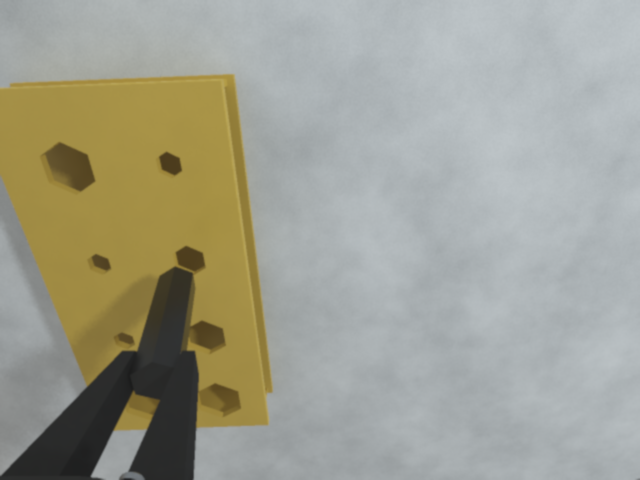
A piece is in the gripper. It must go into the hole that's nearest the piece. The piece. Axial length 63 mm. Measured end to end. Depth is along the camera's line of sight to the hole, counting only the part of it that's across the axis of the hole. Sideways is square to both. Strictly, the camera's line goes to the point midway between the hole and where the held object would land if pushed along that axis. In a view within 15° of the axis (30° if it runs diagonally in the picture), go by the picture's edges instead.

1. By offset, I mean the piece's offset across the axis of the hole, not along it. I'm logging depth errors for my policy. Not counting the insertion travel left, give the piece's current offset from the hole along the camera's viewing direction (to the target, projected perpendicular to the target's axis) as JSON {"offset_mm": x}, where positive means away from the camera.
{"offset_mm": -2}
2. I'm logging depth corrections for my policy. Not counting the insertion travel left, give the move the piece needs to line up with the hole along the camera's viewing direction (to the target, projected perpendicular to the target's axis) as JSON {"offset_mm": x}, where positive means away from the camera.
{"offset_mm": 2}
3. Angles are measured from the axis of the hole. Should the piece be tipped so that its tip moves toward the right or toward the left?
Its tip should move toward the right.
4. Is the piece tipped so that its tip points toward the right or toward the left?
Its tip points toward the left.
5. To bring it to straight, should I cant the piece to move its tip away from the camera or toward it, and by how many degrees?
Tip toward the camera, 6°
